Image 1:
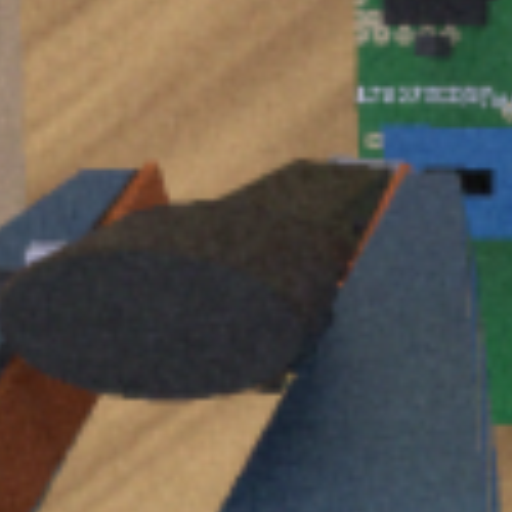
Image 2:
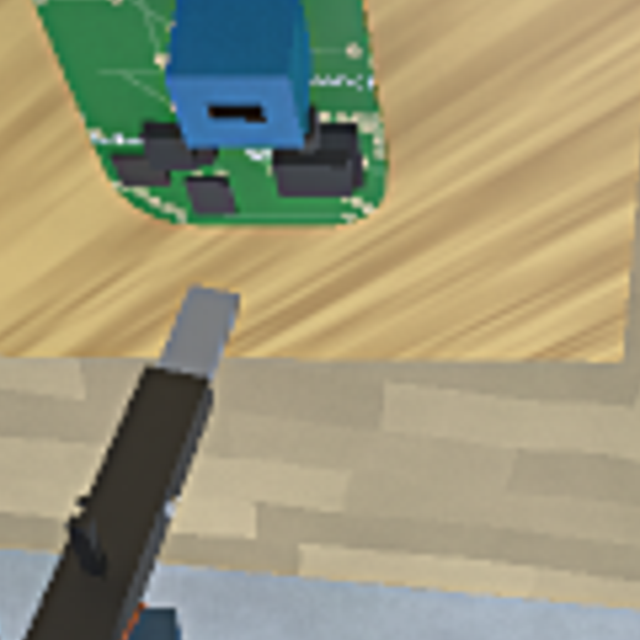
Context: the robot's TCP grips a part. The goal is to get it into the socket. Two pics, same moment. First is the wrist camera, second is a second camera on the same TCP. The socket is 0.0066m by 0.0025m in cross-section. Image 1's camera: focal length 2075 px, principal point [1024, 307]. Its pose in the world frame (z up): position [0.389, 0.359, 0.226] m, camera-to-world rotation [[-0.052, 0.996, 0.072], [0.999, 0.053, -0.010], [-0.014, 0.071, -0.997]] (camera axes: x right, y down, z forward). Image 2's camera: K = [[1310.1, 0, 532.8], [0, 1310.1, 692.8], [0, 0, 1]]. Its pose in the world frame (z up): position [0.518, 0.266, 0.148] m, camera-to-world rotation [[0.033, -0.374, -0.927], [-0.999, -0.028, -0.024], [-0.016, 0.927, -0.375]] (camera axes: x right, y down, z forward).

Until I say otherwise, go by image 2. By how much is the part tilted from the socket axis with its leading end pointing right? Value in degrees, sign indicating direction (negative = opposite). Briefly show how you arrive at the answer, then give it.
Leading end at [216, 294]
30 mm back along its center line: [133, 499]
If it were straight, that would be at [186, 520]
The difference has a component of 55.2 px left
At about 9.77 px/mm, that's 55.2 / 9.77 = 5.6 mm
Its rear end leans asin(5.6 / 30) = 11° that way, so its leading end points right
Answer: 11
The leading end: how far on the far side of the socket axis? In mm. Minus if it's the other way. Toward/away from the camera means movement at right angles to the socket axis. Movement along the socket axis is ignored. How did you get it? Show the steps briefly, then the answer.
Image 2: leading end at [216, 294], socket at [236, 112]
Image 1: leading end at [369, 168], socket at [458, 181]
Let g be the gap along the axis, d the offset away from image 2's camera, and s the offset to the right in image 2
s ≈ 0.5 mm
In image 2 it looks 19.8 mm out along the axis: 0.71 g + 0.7 d = 19.8
In image 1 it looks -1.4 mm across the axis (down is positive): -0.94 d - 0.35 s = -1.4
Solving: g = 26.6 mm, d = 1.3 mm
Answer: 1.3
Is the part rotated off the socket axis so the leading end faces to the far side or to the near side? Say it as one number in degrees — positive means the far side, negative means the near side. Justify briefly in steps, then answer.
If it were straight, the part would be seen about 53° from end-on
It's seen about 50° from end-on
Its rear end leans 53 - 50 = 3° to the near side, so its leading end points to the far side
Answer: 3
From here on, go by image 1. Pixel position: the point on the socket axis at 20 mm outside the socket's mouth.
[394, 184]
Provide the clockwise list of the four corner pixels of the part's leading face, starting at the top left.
[334, 155], [405, 161], [404, 182], [333, 176]
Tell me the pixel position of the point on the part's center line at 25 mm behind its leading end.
[315, 207]
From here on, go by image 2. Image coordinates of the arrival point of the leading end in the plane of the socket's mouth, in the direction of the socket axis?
[239, 121]
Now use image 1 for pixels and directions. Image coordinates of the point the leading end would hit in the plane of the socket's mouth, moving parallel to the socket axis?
[457, 167]
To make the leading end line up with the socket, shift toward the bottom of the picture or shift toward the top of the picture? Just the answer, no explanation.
down
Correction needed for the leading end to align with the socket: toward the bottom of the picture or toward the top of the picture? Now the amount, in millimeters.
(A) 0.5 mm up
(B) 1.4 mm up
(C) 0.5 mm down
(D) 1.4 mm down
D
